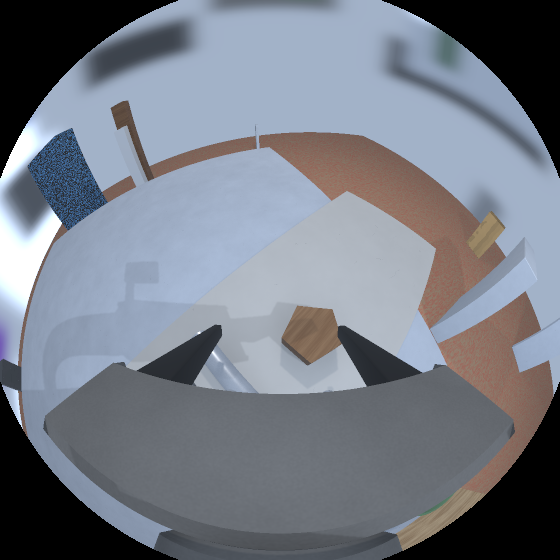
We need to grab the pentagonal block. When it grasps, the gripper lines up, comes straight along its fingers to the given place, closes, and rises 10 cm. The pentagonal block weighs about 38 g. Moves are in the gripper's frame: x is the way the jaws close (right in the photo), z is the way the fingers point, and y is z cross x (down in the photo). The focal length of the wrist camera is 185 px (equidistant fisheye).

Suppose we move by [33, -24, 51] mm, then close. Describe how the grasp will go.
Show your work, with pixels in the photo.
Open fingertips: [262, 293] and [353, 293]
Their height above the table: 24 mm
Way in: clear.
Between the pads: nothing. They close 6 mm to the side of it.
Answer: The fingers miss it, and close on air.

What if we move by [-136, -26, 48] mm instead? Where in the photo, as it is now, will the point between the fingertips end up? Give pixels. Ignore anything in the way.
[170, 290]

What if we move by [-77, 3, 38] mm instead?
[211, 317]

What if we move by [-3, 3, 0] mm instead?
[276, 334]

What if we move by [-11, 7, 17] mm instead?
[268, 331]

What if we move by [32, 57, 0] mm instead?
[310, 381]

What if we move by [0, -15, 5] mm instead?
[279, 313]

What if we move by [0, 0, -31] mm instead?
[279, 349]

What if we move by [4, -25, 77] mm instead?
[283, 288]
